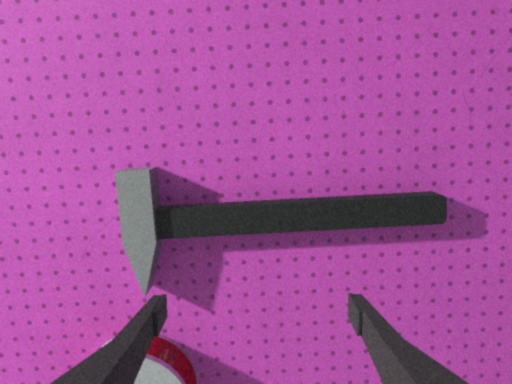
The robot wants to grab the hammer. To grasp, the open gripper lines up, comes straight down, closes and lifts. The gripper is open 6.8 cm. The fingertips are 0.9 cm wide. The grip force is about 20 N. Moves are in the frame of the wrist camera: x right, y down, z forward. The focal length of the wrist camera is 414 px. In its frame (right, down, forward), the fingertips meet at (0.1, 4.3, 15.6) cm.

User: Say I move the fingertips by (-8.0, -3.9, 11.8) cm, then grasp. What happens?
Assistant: The fingers miss it, and close on air.

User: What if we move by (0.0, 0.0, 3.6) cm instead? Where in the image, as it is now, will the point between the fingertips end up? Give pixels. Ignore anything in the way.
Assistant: (257, 283)
